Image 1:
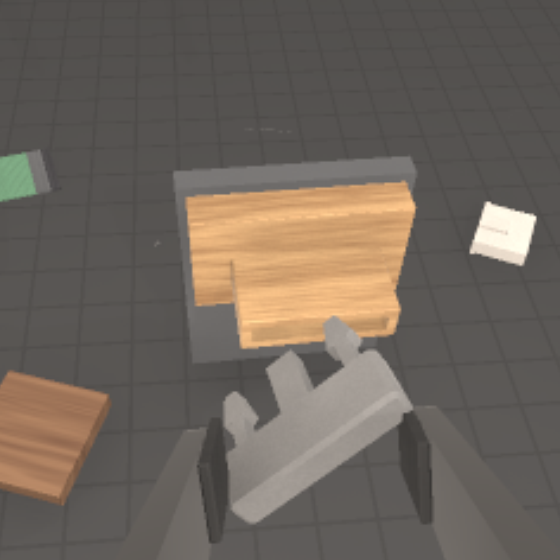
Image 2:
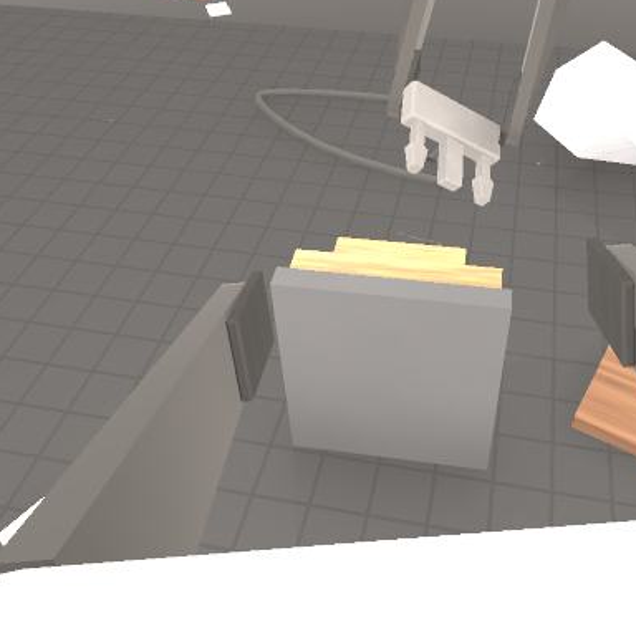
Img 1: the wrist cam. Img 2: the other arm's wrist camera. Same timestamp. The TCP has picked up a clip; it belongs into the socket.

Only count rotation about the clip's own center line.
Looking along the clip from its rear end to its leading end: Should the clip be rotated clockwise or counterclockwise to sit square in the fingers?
Clockwise

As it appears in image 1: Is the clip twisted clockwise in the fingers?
No

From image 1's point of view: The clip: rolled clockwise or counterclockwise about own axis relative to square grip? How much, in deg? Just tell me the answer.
31° counterclockwise

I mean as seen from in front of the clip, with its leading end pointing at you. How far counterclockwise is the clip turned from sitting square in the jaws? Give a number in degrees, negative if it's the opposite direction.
-31
